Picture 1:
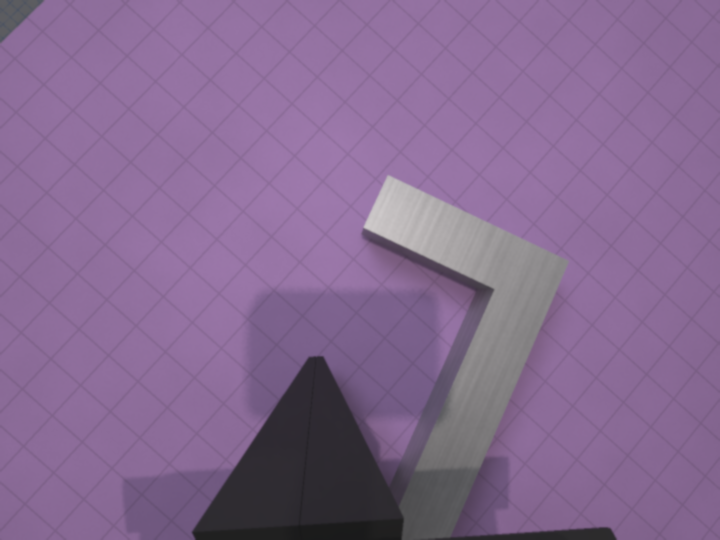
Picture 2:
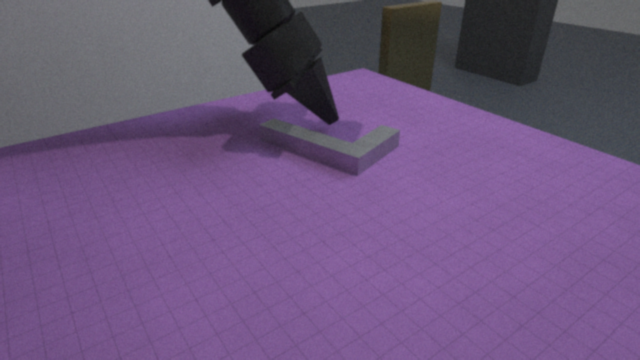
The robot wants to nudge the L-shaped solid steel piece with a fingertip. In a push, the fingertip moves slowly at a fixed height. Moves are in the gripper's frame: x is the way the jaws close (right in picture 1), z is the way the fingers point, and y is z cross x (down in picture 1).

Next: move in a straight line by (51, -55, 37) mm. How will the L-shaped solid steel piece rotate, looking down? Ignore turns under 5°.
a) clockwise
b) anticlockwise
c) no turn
a

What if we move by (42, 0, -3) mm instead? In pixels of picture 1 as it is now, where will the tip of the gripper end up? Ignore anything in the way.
(434, 368)

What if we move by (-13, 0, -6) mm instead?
(278, 382)
